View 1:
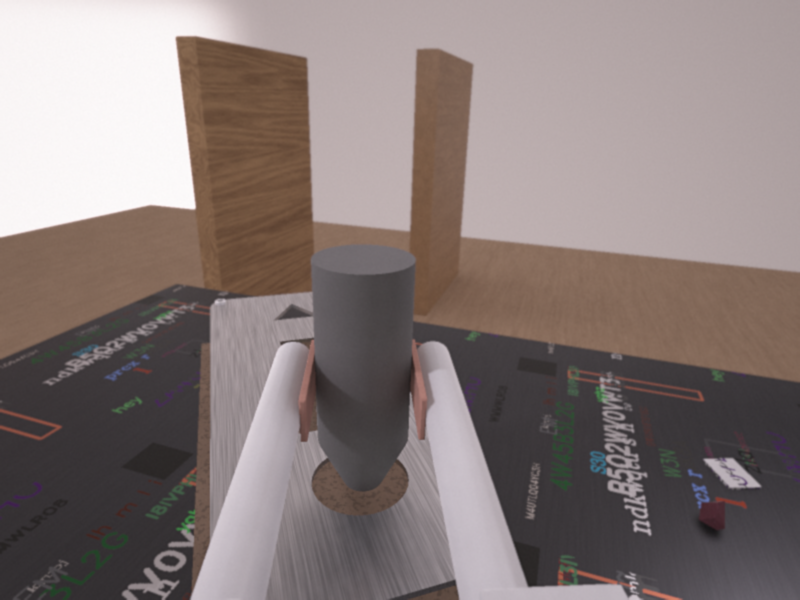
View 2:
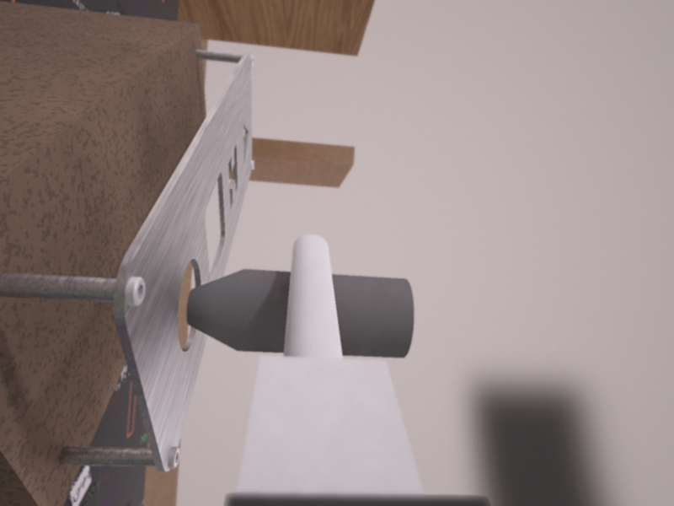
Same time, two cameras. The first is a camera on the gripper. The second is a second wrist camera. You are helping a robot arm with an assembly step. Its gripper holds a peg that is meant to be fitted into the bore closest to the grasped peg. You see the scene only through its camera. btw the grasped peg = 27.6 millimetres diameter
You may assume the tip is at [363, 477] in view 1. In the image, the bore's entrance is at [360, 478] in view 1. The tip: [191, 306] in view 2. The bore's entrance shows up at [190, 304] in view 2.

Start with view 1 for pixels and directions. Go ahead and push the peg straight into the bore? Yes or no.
Yes. It's lined up and straight, so push it straight in.
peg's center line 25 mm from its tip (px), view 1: [363, 410]
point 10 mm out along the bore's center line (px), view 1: [360, 452]
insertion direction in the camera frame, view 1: [-0.03, 0.93, 0.36]
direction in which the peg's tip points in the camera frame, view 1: [-0.03, 0.93, 0.36]
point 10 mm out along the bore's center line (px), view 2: [221, 306]
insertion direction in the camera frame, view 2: [-0.99, -0.06, -0.10]
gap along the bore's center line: 0.2 mm
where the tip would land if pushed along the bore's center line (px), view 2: [190, 306]
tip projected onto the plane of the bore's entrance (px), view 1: [363, 478]
